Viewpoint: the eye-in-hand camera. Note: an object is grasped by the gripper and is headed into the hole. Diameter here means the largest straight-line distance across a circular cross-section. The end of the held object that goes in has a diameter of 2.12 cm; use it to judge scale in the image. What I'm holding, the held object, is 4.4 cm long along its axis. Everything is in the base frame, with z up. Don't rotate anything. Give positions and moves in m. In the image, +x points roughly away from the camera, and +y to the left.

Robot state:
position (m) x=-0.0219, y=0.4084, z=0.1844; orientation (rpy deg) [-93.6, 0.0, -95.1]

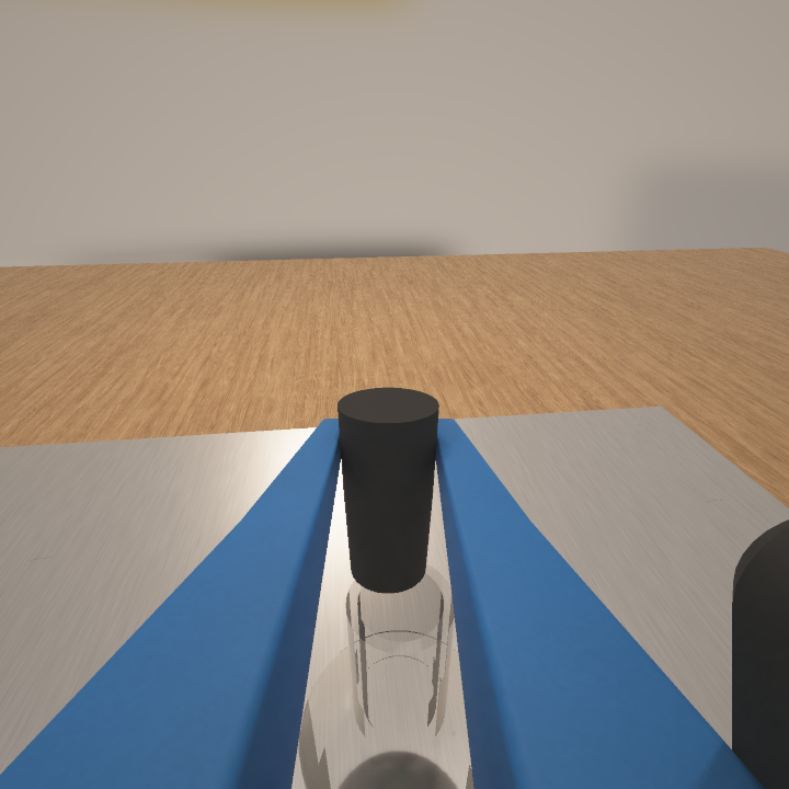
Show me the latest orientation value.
[-93.6, 0.0, -95.1]
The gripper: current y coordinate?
0.4084 m
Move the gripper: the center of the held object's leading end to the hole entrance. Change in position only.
x=-0.0046, y=-0.0027, z=-0.0076
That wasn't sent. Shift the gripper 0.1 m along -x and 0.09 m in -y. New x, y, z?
x=-0.1219, y=0.3184, z=0.1844
